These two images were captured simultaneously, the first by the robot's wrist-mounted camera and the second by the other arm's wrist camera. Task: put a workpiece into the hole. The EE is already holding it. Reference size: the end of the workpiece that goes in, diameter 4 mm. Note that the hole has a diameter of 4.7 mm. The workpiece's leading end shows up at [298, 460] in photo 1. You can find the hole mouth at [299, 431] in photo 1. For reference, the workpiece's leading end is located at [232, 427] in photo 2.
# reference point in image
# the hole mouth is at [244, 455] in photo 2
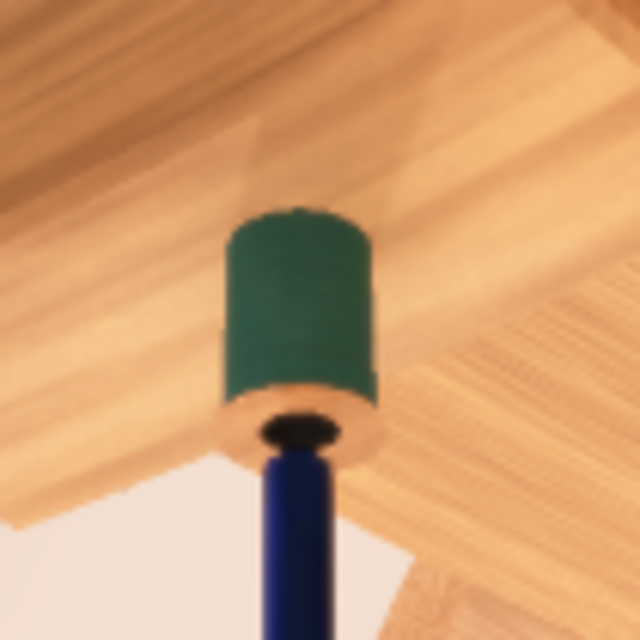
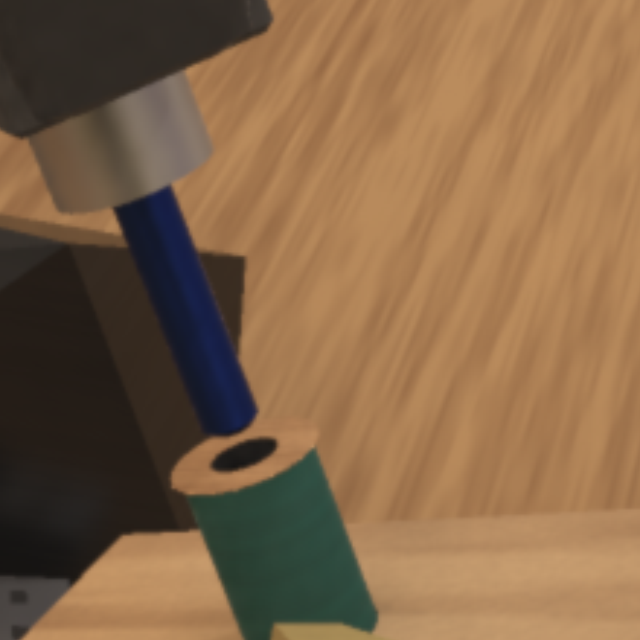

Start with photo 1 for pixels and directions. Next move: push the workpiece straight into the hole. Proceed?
Yes. It's lined up and straight, so push it straight in.
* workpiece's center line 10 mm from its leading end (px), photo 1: [298, 605]
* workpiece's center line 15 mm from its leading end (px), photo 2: [151, 220]
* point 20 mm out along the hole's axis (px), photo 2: [137, 177]
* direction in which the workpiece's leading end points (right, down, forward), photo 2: [0.37, 0.88, 0.30]
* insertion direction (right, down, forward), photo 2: [0.37, 0.88, 0.30]
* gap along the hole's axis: 2.1 mm
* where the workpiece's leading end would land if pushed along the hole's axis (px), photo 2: [243, 456]
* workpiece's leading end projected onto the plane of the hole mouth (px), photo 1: [298, 431]
